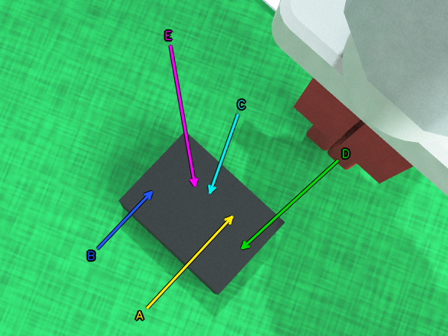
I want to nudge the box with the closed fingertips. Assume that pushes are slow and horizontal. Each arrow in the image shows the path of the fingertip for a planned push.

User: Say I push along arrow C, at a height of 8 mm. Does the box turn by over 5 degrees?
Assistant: No
